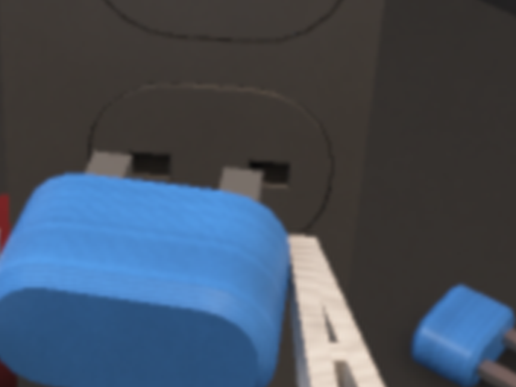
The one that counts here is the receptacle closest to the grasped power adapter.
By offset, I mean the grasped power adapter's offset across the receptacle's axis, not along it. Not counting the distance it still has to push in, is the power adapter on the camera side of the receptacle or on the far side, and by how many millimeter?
On the camera side, 10.9 mm.

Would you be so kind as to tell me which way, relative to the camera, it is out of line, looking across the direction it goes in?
Toward the camera

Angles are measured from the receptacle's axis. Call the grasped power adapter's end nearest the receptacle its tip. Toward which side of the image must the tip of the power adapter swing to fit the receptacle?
Left

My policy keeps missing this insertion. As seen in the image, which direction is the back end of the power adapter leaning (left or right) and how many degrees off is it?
Left, 5 degrees

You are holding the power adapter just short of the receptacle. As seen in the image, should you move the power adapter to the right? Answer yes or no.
Yes
